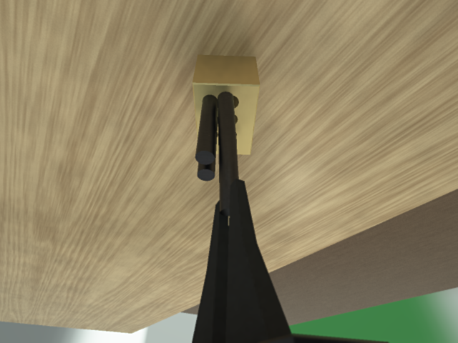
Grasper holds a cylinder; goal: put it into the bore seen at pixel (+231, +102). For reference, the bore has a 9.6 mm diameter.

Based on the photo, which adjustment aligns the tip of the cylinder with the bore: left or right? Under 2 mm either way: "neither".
Right
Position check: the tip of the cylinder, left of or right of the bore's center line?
Left
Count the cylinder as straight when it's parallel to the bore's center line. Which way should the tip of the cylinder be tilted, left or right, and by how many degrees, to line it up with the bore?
Right, 2 degrees
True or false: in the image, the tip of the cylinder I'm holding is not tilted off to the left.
False
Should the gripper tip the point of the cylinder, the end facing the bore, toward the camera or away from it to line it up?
Away from it
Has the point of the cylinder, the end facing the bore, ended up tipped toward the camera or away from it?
Toward the camera
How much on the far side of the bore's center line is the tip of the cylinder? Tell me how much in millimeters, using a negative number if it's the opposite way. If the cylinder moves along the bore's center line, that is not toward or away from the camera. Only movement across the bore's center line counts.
-5.8
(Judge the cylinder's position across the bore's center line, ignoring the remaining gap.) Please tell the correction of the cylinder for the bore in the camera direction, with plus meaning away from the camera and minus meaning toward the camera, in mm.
+5.8 mm
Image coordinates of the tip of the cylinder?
[225, 98]
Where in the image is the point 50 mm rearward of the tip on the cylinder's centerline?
[228, 171]
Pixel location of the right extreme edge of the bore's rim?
[238, 102]
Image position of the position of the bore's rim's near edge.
[231, 95]
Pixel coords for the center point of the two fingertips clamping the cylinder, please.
[229, 192]
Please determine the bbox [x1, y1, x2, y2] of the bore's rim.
[223, 95, 238, 109]
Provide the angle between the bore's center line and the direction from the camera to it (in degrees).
32 deg
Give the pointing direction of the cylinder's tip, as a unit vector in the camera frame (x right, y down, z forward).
[-0.04, -0.86, 0.50]
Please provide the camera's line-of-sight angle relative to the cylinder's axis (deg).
42 deg
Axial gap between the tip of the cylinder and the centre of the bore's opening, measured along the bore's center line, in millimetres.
4.8 mm
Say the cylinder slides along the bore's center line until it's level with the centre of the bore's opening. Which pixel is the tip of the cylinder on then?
[225, 93]
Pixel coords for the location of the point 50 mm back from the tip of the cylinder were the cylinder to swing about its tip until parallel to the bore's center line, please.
[224, 159]
